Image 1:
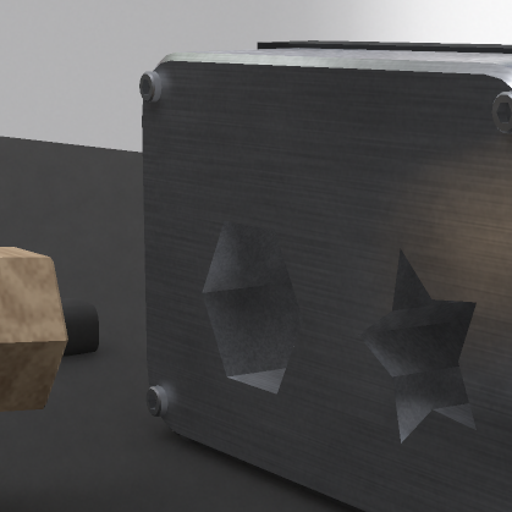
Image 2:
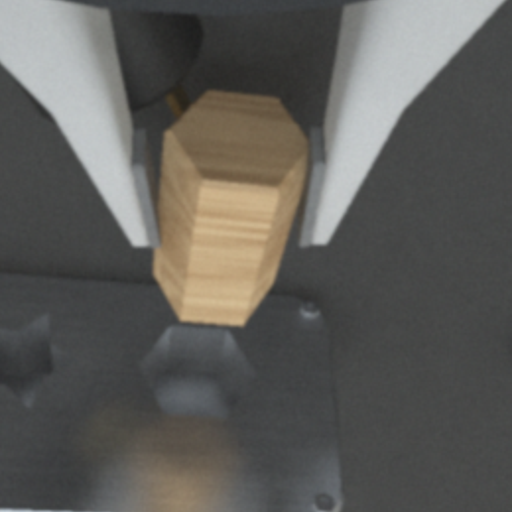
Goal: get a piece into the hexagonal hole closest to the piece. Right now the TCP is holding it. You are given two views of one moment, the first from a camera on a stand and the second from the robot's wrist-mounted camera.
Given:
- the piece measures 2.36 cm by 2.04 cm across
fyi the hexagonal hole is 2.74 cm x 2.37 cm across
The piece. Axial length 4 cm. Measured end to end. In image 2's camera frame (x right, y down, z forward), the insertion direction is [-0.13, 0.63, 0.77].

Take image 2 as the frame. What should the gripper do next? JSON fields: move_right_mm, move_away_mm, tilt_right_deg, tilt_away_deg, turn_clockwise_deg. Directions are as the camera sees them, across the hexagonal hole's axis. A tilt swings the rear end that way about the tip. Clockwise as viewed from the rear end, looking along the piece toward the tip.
{"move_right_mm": -0.1, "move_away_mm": 0.9, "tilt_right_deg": -1, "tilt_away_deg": 5, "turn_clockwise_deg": 0}
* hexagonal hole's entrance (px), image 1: (250, 305)
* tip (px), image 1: (32, 326)
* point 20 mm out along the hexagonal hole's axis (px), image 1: (130, 320)
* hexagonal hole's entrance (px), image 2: (197, 369)
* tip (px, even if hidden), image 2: (213, 279)
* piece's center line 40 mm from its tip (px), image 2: (241, 138)
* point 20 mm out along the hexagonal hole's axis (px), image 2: (205, 320)
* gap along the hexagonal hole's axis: 35.0 mm
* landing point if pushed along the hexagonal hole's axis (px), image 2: (197, 373)
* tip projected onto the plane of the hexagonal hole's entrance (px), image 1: (250, 299)
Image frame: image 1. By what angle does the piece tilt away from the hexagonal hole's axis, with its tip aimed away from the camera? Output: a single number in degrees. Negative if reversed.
1
